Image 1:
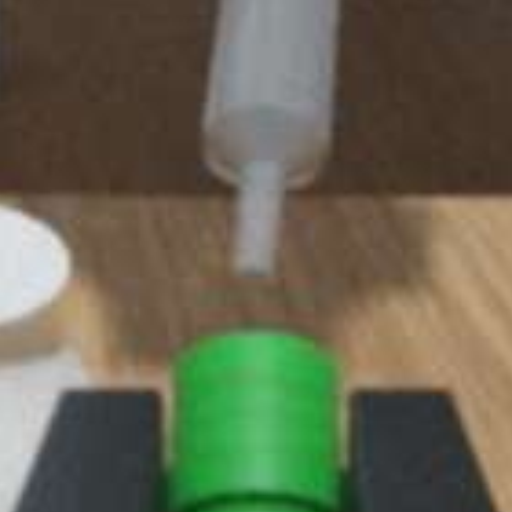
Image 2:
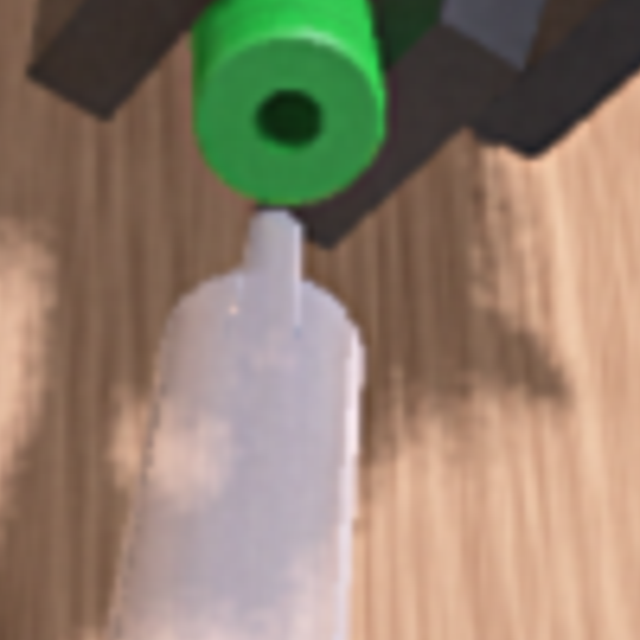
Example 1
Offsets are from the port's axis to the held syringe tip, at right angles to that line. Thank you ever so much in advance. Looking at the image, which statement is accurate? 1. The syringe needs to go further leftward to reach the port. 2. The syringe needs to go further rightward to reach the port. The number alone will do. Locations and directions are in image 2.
2
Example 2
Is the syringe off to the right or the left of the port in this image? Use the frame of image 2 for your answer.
The left
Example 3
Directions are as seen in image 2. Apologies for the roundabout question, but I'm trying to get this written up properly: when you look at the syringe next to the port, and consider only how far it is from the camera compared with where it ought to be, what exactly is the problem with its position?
It's too far from the camera
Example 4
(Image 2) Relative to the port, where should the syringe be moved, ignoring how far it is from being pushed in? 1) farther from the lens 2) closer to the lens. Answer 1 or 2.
2
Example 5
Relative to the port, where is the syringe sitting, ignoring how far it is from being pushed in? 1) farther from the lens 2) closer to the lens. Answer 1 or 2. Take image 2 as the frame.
1
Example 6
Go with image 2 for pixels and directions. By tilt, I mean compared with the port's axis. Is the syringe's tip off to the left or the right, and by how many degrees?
The right, 5°
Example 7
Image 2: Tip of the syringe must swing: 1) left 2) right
1
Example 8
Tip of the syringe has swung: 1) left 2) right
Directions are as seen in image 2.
2
